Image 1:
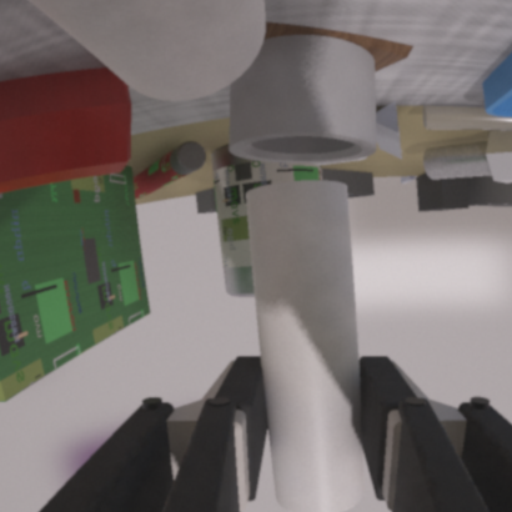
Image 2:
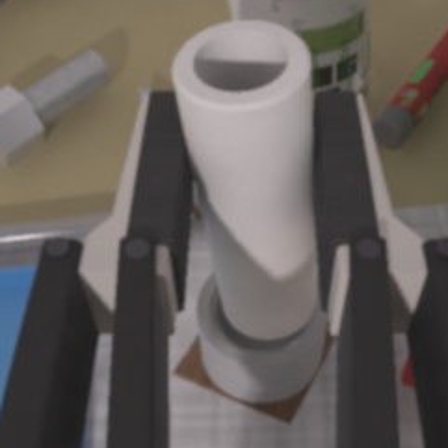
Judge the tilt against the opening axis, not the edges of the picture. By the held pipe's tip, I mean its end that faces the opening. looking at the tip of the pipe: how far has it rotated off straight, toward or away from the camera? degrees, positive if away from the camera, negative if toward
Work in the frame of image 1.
+2°

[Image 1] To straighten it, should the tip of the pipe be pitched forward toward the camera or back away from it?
The tip should be pitched forward toward the camera.

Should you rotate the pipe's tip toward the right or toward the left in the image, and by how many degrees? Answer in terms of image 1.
Toward the right, 5°

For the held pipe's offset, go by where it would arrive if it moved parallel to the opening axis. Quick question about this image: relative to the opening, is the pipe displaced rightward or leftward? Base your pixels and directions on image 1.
It's displaced leftward.

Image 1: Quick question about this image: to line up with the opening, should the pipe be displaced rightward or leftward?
It should be displaced rightward.

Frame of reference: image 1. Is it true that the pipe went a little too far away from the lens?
No

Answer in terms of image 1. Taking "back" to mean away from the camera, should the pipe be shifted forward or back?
back
